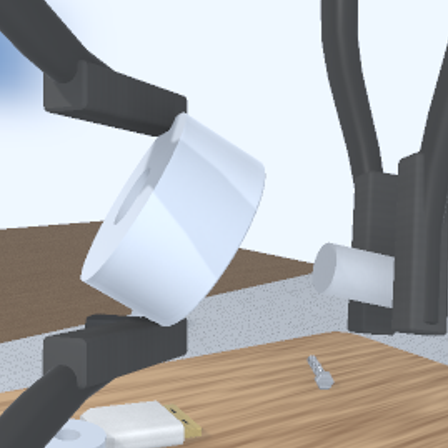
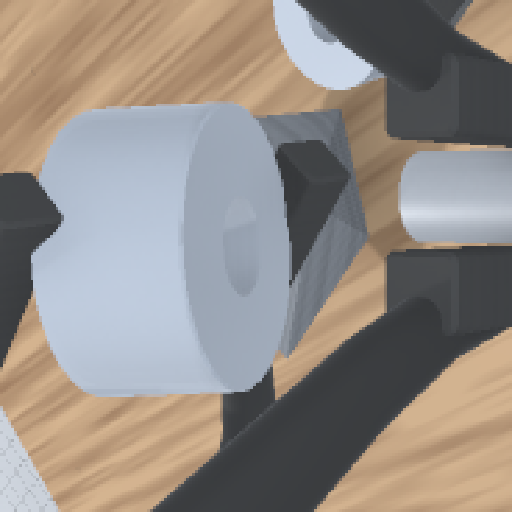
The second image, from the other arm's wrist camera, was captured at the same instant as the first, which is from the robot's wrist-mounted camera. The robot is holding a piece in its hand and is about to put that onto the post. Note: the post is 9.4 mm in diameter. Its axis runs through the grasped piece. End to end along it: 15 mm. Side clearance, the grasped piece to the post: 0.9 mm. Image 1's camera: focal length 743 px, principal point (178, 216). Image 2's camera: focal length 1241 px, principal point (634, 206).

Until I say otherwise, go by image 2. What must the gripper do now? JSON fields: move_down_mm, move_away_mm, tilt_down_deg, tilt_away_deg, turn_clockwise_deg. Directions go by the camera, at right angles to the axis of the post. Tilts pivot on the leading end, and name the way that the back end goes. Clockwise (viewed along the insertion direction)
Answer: {"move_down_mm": -5.4, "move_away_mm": -1.0, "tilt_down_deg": -3, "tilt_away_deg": 18, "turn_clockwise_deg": 0}
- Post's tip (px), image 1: (324, 267)
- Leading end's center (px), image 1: (209, 243)
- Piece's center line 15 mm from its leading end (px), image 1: (134, 197)
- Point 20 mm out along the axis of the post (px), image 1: (222, 245)
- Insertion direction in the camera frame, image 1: [0.95, 0.21, 0.23]
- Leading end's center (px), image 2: (242, 246)
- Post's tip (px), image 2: (423, 196)
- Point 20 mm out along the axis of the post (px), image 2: (265, 197)
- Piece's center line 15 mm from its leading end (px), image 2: (112, 252)
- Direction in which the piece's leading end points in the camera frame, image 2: [1.00, -0.05, -0.06]
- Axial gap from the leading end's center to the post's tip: 23.9 mm
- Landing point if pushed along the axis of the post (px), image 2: (428, 248)
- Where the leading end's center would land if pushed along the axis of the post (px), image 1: (337, 270)
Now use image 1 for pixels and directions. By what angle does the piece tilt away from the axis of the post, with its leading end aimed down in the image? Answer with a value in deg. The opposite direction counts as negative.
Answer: 18
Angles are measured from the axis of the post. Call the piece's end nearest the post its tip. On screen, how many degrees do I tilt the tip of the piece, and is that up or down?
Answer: 18°, up
